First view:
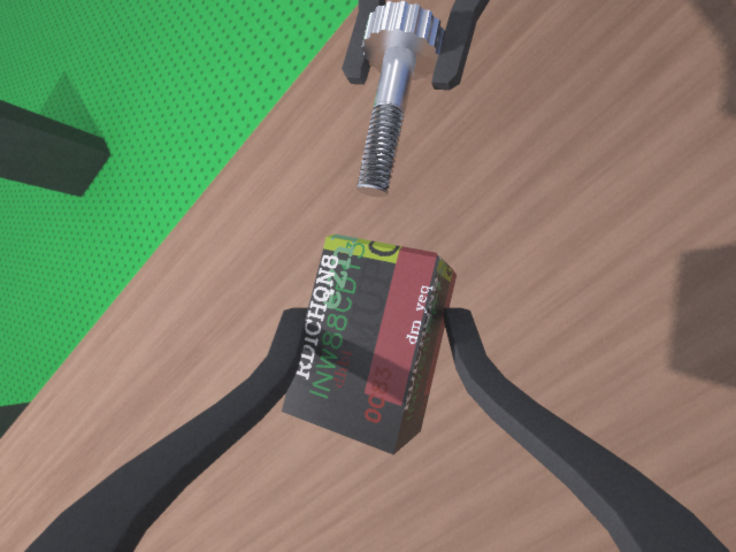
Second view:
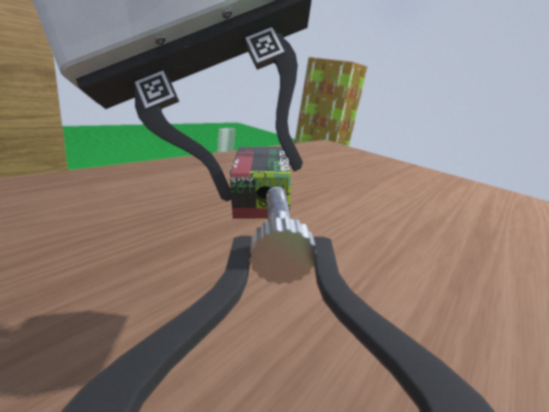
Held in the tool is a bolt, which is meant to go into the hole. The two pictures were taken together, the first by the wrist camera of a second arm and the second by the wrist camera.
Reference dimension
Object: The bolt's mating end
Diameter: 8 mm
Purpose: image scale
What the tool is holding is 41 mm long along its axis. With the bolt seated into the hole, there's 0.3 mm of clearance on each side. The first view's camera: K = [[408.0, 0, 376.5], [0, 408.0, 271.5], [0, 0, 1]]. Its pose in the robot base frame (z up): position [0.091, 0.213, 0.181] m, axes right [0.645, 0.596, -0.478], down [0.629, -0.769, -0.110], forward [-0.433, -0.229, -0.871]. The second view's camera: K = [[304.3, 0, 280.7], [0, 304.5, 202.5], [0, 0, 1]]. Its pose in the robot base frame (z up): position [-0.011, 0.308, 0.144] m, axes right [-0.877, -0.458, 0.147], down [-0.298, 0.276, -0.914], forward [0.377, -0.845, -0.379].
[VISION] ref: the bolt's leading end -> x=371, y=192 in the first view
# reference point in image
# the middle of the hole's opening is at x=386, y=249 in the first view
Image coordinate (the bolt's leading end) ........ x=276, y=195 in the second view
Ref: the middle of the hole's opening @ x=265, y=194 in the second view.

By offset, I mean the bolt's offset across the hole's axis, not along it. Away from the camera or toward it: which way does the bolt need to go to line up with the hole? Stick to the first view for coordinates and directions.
away
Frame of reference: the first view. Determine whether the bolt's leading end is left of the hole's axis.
yes
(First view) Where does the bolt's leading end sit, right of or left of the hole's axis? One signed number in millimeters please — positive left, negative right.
6.6
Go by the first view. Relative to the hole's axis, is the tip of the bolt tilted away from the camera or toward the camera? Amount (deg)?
1 deg toward
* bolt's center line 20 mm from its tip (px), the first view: x=388, y=111
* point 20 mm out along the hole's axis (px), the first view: x=406, y=170
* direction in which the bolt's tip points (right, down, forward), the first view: [-0.20, 0.98, -0.09]
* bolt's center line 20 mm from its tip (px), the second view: x=279, y=220
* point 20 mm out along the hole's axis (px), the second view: x=263, y=217
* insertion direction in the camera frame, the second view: [-0.02, -0.45, 0.89]
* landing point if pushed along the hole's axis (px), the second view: x=276, y=183
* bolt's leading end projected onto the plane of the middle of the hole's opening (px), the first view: x=359, y=240
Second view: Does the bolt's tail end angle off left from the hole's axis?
no
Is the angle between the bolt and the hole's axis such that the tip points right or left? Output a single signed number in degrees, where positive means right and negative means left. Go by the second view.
-2
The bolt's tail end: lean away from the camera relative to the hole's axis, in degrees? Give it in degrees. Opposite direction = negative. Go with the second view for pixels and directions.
0
